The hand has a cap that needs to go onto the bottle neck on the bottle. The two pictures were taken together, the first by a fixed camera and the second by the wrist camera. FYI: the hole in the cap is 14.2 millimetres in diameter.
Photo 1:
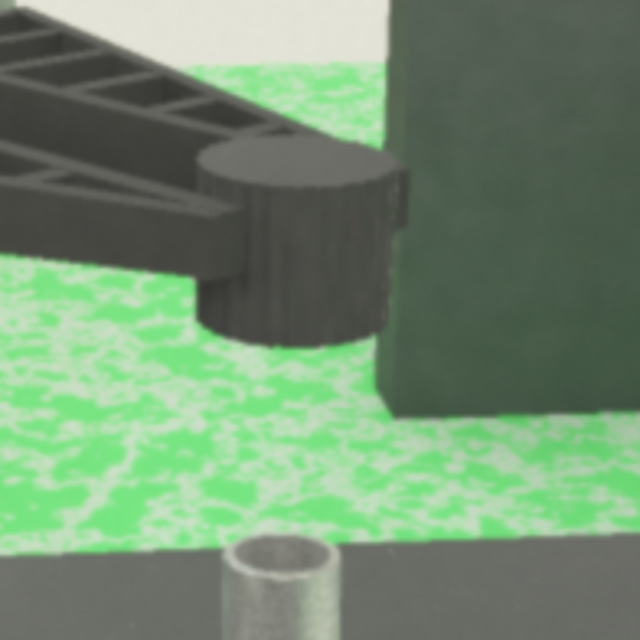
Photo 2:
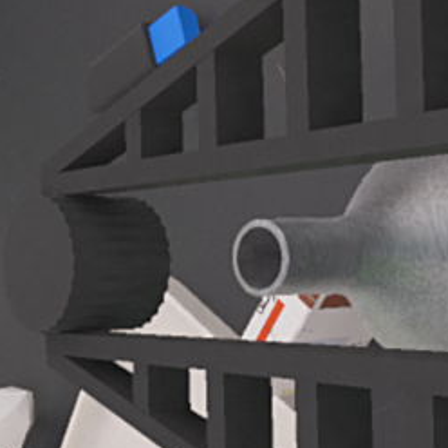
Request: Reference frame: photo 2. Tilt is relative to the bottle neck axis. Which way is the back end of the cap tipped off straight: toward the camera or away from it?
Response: The back end is tipped away from the camera.

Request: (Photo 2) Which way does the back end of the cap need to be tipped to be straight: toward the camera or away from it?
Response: The back end needs to be tipped toward the camera.

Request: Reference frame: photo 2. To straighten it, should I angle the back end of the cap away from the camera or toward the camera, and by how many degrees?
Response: Toward the camera, 2 degrees
